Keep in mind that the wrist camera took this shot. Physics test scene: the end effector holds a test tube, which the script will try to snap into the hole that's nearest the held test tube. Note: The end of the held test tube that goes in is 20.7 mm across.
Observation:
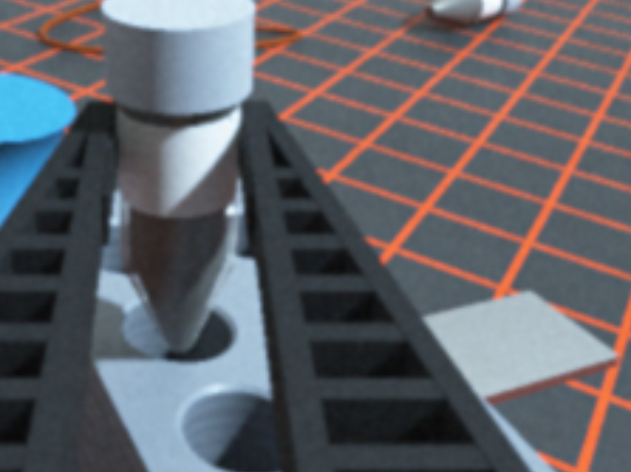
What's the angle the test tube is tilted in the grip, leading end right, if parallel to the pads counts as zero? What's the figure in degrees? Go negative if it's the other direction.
0

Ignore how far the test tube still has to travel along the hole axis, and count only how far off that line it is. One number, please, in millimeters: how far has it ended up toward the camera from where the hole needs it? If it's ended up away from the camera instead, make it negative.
+10 mm

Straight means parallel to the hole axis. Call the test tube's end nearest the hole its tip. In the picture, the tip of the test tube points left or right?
right

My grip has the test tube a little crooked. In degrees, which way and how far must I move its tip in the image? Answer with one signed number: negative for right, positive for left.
7°
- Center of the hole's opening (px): (178, 325)
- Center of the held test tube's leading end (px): (178, 344)
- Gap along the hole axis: 3 mm
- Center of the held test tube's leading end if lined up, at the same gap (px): (179, 314)
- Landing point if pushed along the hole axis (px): (176, 355)
